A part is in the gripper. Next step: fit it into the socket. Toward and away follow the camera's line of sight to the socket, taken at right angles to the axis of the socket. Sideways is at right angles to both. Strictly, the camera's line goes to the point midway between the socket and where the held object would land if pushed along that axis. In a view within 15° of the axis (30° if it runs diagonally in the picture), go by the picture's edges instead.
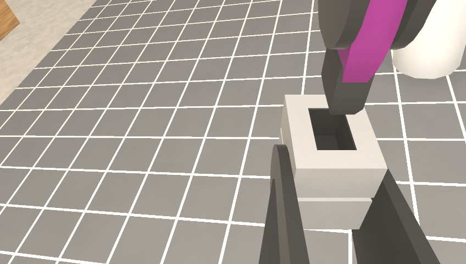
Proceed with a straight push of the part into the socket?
Yes. It's lined up and straight, so push it straight in.

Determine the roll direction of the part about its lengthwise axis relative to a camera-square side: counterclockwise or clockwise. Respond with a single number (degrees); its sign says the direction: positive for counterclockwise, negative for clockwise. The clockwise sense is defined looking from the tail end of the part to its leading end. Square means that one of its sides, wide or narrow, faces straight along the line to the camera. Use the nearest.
20

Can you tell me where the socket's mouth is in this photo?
(331, 127)

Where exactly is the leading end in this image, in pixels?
(338, 100)

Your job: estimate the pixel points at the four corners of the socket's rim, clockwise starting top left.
(309, 108), (342, 108), (355, 149), (318, 149)

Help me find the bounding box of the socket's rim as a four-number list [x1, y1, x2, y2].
[309, 108, 355, 149]

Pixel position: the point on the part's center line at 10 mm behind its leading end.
(349, 58)

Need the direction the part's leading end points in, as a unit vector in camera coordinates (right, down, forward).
[0.00, 0.70, 0.71]

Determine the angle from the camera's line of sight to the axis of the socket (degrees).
47°

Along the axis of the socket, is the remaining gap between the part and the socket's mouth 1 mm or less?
no

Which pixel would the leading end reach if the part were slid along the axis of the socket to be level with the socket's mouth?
(331, 127)

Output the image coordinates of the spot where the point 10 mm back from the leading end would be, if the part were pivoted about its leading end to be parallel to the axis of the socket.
(349, 58)
